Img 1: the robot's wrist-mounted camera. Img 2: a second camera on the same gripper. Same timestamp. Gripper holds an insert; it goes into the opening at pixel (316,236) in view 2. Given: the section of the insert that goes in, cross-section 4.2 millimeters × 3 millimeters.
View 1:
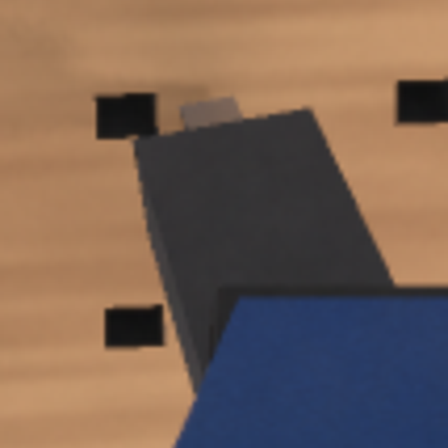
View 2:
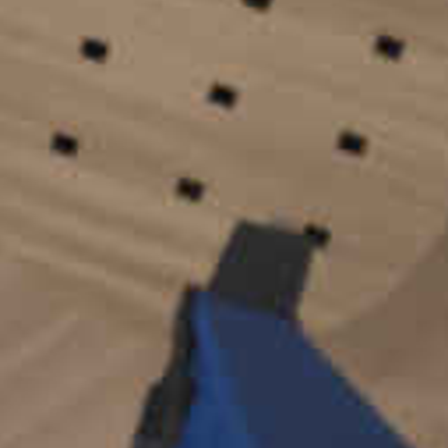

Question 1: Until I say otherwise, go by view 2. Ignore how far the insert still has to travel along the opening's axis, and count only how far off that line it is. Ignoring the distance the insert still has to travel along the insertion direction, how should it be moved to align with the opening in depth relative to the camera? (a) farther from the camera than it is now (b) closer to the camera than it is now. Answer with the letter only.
a
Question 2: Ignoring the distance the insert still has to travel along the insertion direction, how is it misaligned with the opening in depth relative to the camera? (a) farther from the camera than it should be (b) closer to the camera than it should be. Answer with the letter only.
b
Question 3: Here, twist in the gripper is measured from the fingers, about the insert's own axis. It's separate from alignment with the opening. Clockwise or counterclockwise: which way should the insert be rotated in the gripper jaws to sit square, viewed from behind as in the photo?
Clockwise
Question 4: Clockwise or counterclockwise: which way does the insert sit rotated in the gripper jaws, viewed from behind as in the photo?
Counterclockwise
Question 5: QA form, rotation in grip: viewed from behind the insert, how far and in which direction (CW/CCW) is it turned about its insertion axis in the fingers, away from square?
7.1° CCW
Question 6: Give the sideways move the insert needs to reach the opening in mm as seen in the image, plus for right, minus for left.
+6 mm
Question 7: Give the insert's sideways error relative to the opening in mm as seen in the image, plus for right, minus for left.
-6 mm
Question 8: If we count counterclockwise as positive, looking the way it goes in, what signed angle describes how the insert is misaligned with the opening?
7.1°
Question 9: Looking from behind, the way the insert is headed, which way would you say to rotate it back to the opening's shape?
Clockwise.
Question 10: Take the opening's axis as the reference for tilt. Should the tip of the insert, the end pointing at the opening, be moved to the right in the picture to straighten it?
No
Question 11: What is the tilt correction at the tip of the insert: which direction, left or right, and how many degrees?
Left, 2.1°
